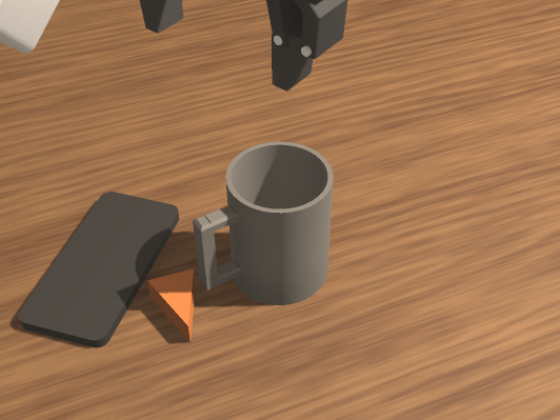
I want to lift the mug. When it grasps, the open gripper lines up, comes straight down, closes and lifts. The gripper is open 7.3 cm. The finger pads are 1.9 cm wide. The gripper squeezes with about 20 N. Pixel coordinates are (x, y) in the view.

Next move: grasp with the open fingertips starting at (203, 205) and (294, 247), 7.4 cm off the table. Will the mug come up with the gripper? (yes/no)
yes
